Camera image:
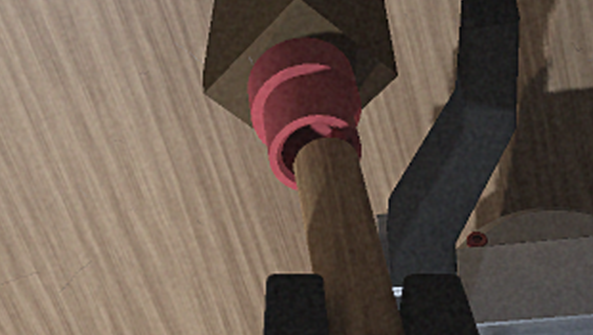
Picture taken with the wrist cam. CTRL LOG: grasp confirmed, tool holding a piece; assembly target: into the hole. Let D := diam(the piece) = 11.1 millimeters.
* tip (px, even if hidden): (325, 160)
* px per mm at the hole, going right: 5.9
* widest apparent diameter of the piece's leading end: 50 px
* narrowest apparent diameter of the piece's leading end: 41 px
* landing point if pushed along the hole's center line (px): (324, 158)
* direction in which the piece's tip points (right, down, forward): [-0.03, -0.58, 0.81]
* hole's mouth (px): (315, 154)
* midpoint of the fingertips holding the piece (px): (360, 310)
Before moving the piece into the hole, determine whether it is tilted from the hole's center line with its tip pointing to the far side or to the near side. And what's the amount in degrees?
0°
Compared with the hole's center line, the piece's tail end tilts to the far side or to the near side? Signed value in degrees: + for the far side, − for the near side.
0
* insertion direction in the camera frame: [-0.03, -0.58, 0.81]
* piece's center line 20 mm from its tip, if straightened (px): (341, 232)
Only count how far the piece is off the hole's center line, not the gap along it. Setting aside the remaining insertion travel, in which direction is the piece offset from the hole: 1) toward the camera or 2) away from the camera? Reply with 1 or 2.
2
